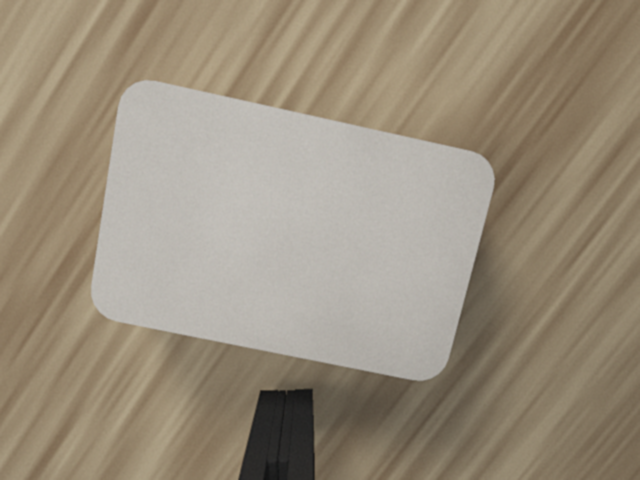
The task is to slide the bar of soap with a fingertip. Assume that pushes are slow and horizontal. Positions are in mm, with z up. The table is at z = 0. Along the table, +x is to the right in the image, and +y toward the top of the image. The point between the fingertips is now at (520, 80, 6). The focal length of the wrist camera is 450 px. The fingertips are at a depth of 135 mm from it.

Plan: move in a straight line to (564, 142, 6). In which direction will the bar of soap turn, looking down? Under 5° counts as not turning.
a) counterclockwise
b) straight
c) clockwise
a

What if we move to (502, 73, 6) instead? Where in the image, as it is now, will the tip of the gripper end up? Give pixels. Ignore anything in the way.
(228, 437)

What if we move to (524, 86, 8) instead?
(298, 401)
